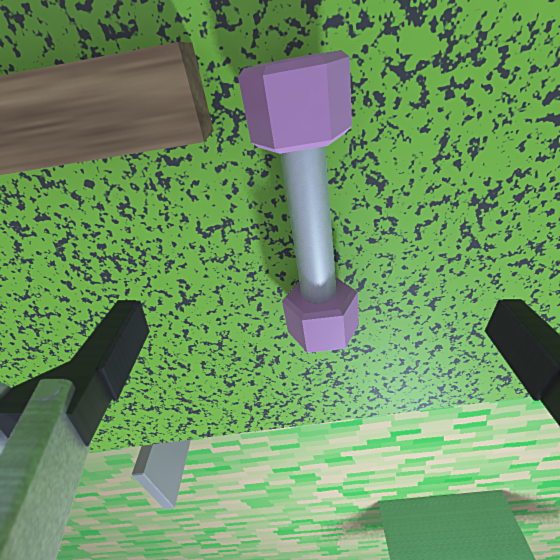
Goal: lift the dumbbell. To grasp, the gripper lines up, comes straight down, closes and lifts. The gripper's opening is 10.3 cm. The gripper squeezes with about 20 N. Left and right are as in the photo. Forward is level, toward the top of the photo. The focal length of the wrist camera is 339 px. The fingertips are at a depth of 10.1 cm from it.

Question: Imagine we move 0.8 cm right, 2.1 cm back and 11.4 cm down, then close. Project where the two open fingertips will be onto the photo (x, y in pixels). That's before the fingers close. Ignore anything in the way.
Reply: (227, 221) and (396, 220)

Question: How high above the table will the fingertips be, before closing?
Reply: 1.7 cm

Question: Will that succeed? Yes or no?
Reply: Yes

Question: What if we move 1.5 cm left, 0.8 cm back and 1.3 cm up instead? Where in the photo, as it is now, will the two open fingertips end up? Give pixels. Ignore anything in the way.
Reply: (83, 369) and (449, 369)

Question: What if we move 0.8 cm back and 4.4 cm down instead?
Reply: (184, 262) and (430, 261)
